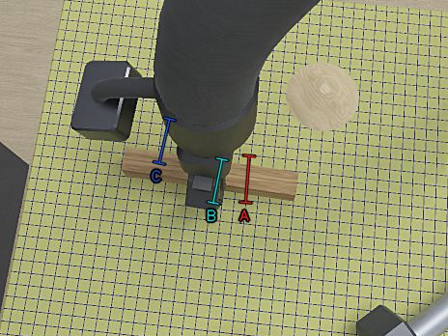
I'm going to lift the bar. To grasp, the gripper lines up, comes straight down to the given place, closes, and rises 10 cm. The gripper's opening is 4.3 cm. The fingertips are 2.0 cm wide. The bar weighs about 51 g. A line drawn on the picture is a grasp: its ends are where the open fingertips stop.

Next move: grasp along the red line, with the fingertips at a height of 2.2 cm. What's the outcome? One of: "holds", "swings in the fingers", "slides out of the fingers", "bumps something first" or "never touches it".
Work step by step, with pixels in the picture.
Open fingertips: (245, 202) and (249, 155)
Way in: clear.
The fingers overlap it by 0.3 cm from their tips.
Width at the pads: 2.2 cm
Once gripped, the pads press on it head-on.
Weight: about 51 g
Center of mass: (210, 174), 3.4 cm horizontally from the middle of where it's gripped
The pads can hold that.
Answer: holds
